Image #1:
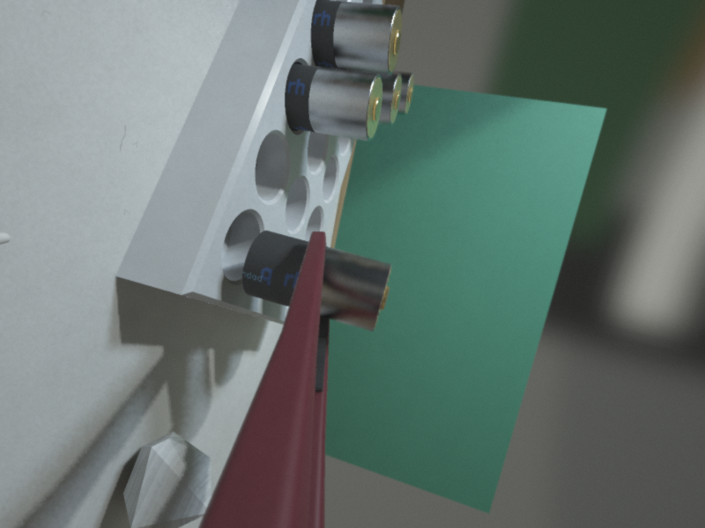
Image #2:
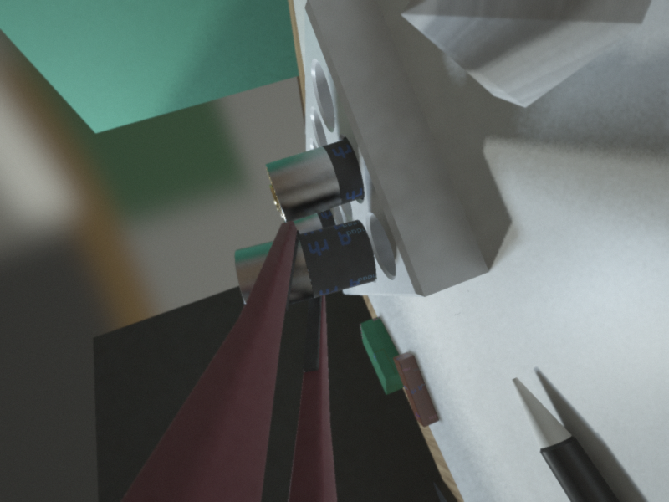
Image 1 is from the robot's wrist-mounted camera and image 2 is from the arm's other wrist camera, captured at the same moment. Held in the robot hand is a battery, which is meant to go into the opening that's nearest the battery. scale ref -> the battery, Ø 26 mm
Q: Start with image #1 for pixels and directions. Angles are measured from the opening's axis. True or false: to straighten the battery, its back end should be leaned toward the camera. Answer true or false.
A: true

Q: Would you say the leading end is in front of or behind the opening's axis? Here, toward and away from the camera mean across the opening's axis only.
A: in front

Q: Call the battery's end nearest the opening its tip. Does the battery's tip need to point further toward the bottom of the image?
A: Yes

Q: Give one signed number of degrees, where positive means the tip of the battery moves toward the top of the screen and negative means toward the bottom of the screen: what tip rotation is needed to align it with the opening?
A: -2
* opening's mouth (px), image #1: (245, 247)
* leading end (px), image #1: (258, 262)
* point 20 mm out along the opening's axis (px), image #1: (291, 258)
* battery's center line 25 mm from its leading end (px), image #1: (319, 279)
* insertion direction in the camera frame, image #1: [-0.95, -0.23, 0.20]
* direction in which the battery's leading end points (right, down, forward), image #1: [-0.96, -0.26, 0.12]
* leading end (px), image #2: (365, 250)
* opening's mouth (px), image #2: (379, 246)
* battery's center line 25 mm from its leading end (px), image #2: (306, 266)
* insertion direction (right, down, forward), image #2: [0.94, -0.33, 0.12]
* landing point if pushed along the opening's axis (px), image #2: (382, 244)
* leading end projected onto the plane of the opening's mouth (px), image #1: (241, 258)
